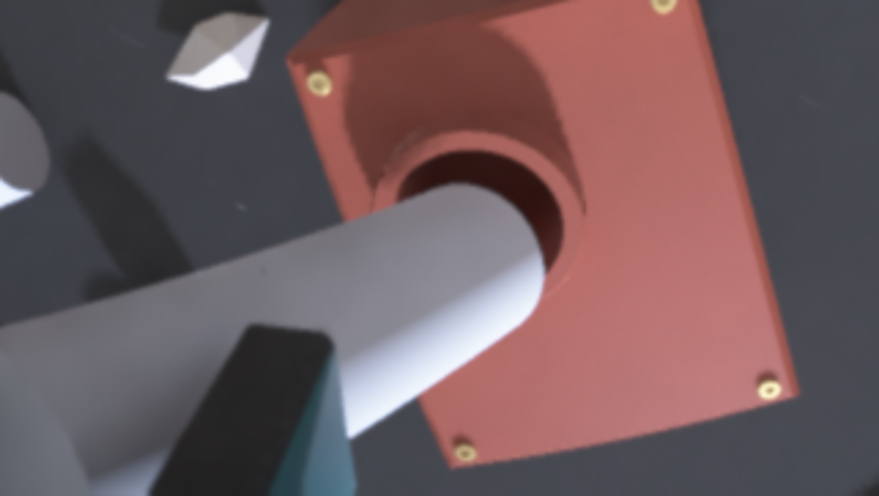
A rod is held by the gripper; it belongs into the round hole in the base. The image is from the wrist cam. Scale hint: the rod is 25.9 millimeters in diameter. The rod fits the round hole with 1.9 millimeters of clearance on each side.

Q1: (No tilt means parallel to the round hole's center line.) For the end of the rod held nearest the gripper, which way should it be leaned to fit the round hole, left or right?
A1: right
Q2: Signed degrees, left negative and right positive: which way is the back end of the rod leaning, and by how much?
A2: -24°
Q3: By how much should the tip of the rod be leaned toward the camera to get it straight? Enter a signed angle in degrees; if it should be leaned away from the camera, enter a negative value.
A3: 6°
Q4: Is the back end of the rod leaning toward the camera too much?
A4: Yes
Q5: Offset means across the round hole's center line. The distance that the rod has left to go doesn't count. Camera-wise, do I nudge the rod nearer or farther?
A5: nearer
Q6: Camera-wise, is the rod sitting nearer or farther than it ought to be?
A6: farther
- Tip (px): (469,260)
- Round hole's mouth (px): (476,227)
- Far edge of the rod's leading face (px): (450,325)
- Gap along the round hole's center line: 10.4 mm
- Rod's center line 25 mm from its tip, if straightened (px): (449,345)
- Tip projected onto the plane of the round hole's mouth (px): (476,231)
